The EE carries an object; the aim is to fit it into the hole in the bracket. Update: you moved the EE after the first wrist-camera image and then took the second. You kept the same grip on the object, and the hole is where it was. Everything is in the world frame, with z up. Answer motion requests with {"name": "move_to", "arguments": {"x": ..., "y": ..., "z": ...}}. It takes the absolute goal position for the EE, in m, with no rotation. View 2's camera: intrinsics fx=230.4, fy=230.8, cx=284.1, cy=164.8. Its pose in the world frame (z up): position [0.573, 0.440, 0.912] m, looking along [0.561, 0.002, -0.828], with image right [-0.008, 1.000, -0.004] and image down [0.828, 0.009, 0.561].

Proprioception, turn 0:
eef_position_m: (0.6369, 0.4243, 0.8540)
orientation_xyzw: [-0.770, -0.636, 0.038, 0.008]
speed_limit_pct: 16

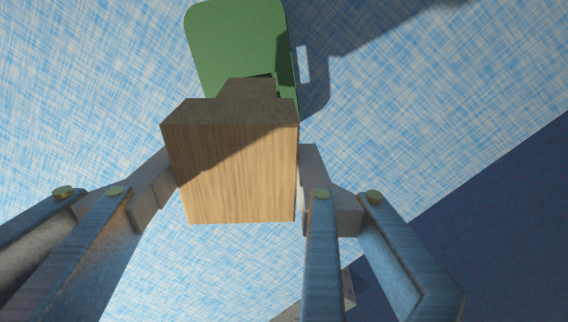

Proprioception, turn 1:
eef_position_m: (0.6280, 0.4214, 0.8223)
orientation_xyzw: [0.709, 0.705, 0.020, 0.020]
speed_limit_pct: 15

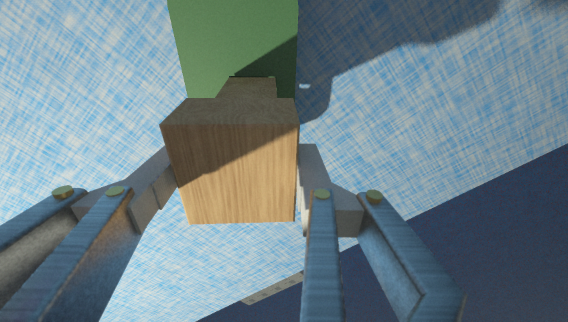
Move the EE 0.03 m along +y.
{"name": "move_to", "arguments": {"x": 0.6280, "y": 0.4514, "z": 0.8223}}
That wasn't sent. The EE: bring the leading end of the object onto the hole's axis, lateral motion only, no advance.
{"name": "move_to", "arguments": {"x": 0.6285, "y": 0.4214, "z": 0.8223}}
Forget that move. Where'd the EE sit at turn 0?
(0.6369, 0.4243, 0.8540)
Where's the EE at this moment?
(0.6280, 0.4214, 0.8223)
